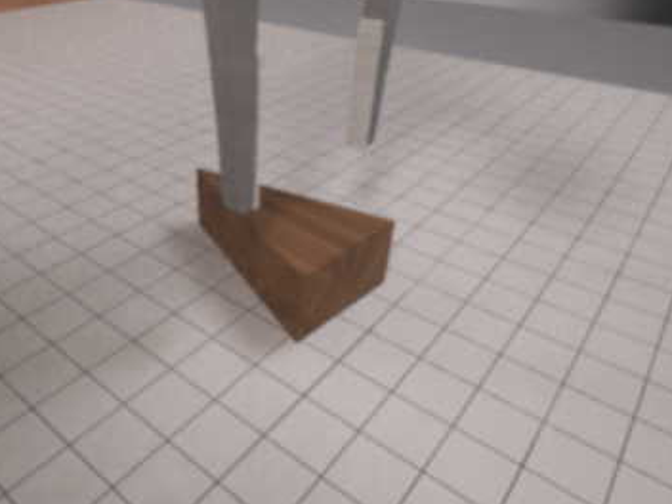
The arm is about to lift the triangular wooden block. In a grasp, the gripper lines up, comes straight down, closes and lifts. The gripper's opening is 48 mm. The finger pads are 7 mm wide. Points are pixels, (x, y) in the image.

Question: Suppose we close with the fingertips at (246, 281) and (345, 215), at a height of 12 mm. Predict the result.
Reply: It's held firmly, and lifts cleanly.
